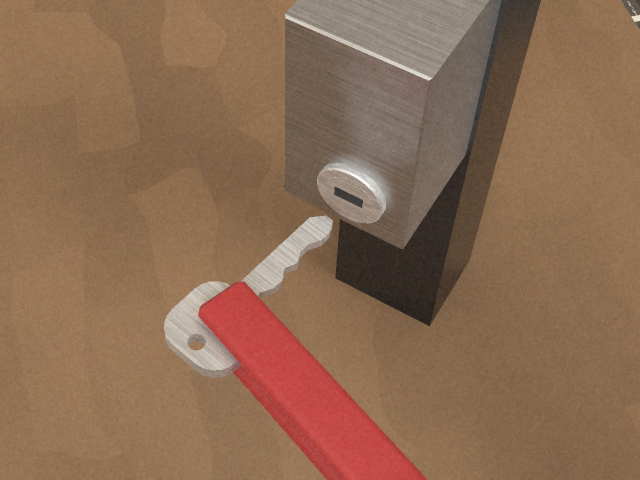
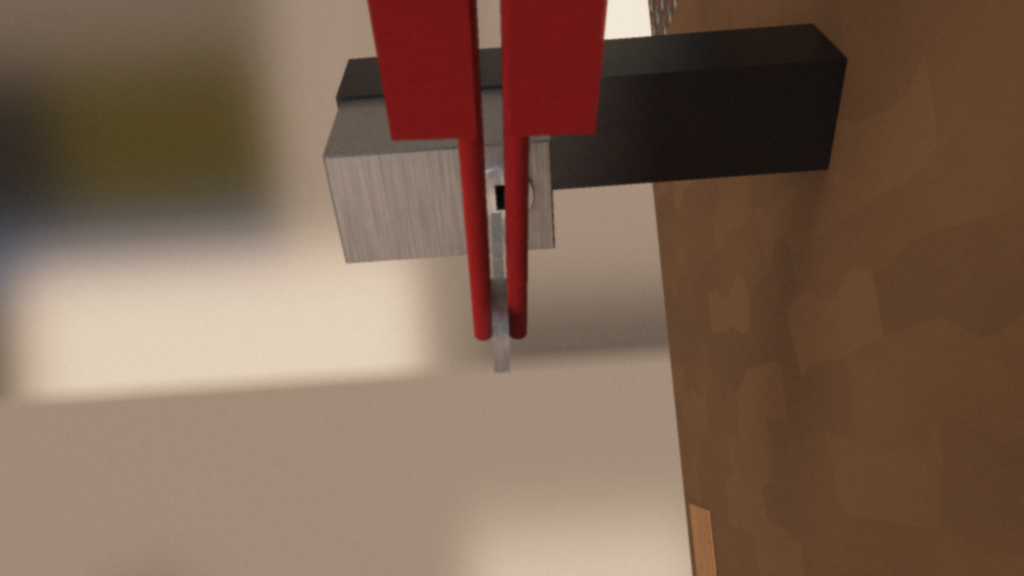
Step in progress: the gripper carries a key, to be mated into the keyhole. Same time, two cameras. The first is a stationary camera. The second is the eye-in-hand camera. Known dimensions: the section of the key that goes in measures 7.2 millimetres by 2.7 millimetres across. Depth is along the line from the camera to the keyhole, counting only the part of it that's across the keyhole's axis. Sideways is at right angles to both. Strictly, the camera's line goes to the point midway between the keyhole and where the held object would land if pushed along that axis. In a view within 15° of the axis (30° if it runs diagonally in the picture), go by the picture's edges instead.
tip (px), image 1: x=329, y=221
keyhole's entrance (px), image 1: x=348, y=197
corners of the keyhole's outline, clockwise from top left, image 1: x=334, y=186, x=363, y=199, x=362, y=208, x=334, y=194
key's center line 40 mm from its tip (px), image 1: x=212, y=331
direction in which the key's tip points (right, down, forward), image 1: [0.65, -0.61, 0.45]
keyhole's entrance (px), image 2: x=501, y=197
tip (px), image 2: x=496, y=215
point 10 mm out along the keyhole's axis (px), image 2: x=502, y=216
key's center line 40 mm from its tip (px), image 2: x=500, y=328
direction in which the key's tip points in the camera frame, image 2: [-0.04, -0.71, 0.70]
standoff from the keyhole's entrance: 9.9 mm
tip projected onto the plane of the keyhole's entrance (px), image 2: x=495, y=197
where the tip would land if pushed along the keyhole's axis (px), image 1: x=349, y=193

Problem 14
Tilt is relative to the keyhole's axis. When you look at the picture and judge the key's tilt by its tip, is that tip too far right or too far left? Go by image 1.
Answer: The tip is too far right.

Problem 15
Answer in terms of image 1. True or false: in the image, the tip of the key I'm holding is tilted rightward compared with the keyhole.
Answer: True

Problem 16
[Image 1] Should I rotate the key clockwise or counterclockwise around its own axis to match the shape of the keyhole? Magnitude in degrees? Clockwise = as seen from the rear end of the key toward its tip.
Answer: counterclockwise, 3°

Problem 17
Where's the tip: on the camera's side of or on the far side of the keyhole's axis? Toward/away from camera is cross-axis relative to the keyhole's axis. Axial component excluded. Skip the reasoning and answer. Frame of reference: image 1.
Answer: camera's side

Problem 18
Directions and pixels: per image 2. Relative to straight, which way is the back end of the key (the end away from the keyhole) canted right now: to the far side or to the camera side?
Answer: Far side

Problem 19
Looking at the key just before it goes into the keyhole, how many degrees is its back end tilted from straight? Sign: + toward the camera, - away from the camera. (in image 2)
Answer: -10°

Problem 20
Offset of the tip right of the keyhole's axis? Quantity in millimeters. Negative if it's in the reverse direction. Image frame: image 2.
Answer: -1.7

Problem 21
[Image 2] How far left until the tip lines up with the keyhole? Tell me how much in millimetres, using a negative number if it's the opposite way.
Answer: -1.7
